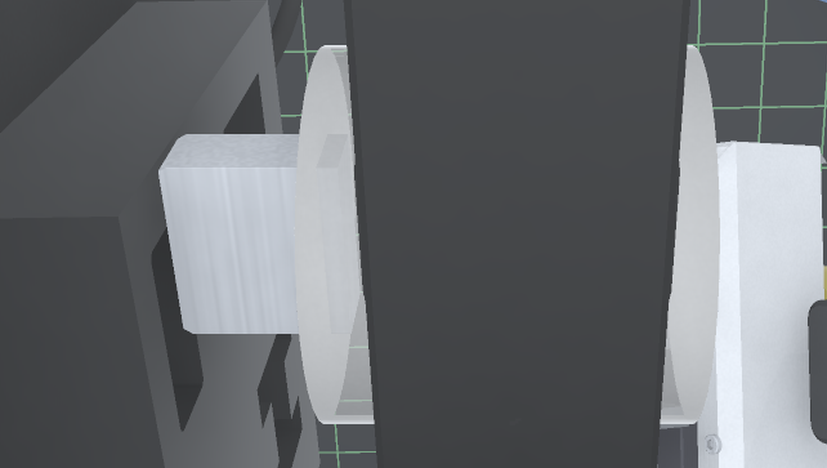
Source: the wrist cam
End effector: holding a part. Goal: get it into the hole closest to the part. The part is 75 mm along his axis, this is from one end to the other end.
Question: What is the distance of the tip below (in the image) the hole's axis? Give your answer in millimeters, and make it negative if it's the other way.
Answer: -13.1
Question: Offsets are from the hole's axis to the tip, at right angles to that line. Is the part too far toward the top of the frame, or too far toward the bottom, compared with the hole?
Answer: Too far toward the top
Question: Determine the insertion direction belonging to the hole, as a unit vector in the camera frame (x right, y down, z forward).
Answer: [-1.00, 0.02, 0.01]
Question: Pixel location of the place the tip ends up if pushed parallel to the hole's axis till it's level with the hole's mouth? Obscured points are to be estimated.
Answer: (178, 234)
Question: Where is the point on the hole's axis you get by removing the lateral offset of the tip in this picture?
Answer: (181, 323)
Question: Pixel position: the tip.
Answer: (180, 234)
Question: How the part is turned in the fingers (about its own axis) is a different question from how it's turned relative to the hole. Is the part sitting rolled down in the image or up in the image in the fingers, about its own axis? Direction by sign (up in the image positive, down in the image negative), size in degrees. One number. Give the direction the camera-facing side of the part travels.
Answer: 0.0
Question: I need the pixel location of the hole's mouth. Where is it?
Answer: (179, 323)
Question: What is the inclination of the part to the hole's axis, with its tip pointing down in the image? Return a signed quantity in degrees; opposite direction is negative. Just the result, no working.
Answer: -0.9
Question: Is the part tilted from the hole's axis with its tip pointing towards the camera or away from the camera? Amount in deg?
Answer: Towards, 0.5 deg
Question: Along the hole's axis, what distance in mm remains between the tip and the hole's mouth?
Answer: 0.4 mm
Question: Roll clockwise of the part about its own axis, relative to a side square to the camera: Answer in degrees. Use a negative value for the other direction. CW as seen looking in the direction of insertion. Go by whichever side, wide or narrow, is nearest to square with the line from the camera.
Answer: -29.2
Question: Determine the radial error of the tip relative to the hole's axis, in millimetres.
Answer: 13.1 mm
